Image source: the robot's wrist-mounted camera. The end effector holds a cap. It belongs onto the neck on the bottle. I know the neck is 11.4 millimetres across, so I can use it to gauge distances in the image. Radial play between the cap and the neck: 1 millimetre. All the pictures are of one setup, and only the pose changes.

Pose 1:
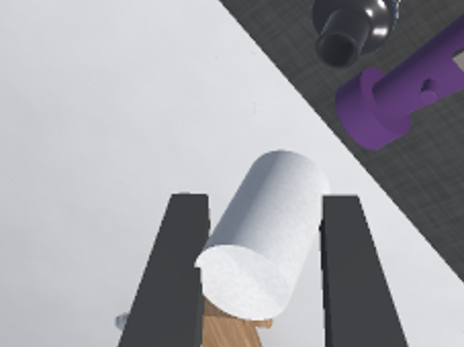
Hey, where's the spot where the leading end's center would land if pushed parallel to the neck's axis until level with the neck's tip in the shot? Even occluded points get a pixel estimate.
x=349, y=52
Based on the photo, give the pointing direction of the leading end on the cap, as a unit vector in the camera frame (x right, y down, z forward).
[0.30, -0.55, 0.78]
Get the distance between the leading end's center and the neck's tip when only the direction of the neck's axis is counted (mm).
53.7

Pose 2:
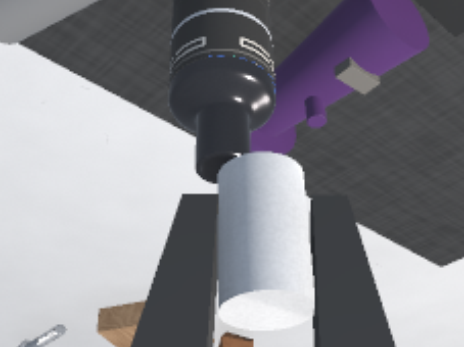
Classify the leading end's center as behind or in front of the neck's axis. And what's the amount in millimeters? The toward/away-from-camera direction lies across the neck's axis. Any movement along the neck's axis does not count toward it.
1.8 mm in front
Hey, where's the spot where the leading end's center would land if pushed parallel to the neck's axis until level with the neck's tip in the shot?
x=259, y=163
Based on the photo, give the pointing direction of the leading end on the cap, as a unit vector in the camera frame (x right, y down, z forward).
[-0.05, -0.80, 0.60]
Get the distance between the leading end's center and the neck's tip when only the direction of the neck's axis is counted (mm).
3.3

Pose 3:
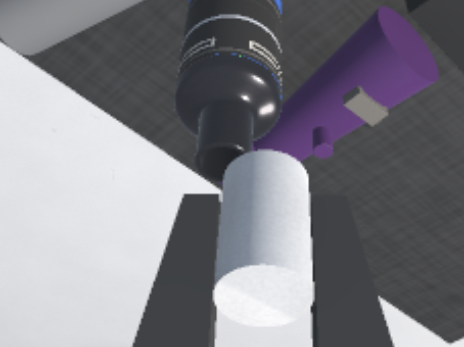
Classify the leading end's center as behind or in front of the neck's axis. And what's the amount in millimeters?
2.5 mm behind
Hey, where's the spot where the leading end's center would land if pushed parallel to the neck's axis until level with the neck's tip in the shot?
x=266, y=173
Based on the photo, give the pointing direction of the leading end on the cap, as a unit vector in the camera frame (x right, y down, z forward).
[0.00, -0.66, 0.75]
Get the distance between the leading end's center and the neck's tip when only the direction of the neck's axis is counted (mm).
2.0

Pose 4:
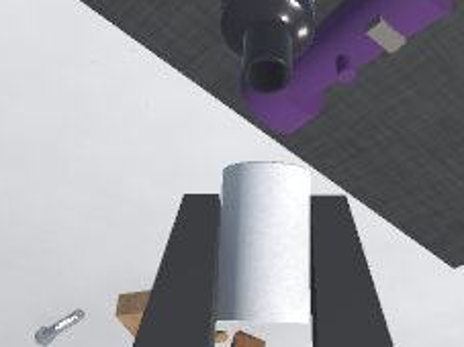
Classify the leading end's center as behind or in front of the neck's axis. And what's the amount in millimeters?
2.6 mm in front
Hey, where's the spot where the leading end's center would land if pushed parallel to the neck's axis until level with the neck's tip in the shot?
x=267, y=67
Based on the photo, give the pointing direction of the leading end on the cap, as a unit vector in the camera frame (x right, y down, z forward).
[0.03, -0.97, 0.25]
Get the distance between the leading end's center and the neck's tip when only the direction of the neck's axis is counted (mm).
30.8

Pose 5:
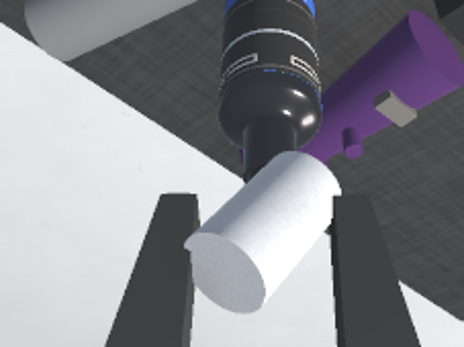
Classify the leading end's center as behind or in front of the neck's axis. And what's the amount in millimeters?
2.7 mm in front
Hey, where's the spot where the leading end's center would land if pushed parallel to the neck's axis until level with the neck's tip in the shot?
x=303, y=169
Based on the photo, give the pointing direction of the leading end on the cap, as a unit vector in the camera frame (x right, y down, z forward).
[0.51, -0.48, 0.71]
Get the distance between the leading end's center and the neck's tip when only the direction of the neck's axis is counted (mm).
4.8

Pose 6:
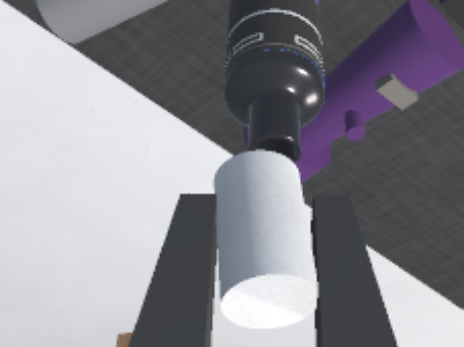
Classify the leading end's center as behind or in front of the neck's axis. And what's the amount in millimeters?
3.8 mm in front
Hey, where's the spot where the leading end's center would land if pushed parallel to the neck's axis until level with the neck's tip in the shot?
x=257, y=141
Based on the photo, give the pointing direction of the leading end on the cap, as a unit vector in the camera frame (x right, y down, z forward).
[-0.10, -0.71, 0.69]
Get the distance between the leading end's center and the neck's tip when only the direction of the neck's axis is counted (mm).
10.5

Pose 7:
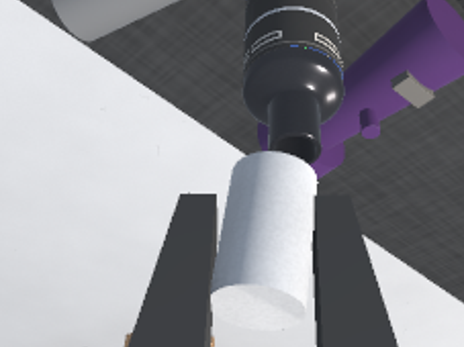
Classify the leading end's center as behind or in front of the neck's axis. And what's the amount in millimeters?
3.5 mm in front
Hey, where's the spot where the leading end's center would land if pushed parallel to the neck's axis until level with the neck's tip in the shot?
x=274, y=140
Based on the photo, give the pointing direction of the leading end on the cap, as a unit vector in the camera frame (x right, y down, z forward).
[0.11, -0.77, 0.63]
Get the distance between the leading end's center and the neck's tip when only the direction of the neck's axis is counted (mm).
10.2

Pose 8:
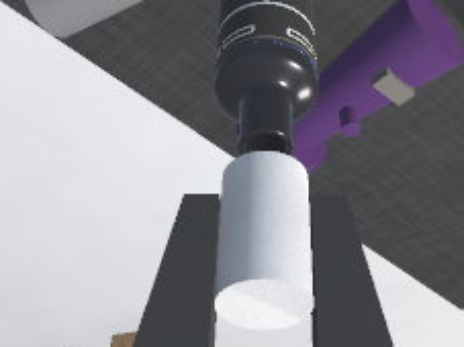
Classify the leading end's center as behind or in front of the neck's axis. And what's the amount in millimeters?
0.0 mm
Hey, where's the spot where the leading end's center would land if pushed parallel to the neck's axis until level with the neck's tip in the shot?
x=265, y=149
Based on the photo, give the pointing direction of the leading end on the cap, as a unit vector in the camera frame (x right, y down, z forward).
[0.00, -0.74, 0.67]
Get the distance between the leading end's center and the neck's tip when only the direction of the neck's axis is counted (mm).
8.0
